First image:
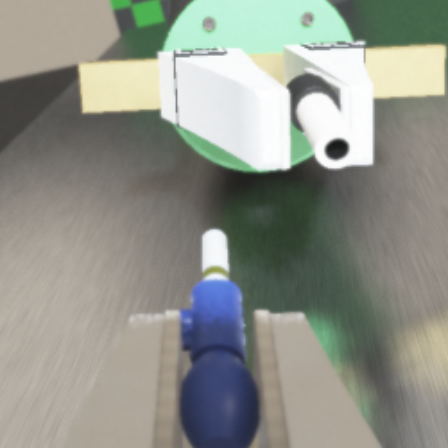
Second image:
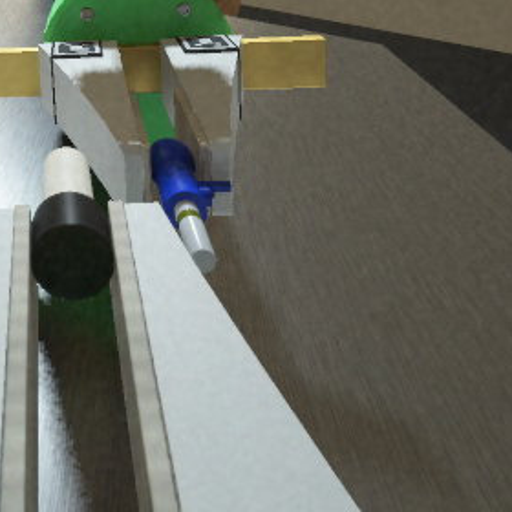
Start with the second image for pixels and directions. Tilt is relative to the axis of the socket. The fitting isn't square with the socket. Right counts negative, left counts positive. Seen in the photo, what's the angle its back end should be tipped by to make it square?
3°
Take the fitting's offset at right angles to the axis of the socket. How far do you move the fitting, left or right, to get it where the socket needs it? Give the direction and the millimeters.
18.5 mm left
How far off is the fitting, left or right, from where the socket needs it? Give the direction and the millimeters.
18.5 mm right
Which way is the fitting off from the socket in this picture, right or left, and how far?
Right, 18.5 mm
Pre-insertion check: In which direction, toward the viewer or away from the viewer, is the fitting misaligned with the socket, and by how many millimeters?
Away from the viewer, 22.3 mm
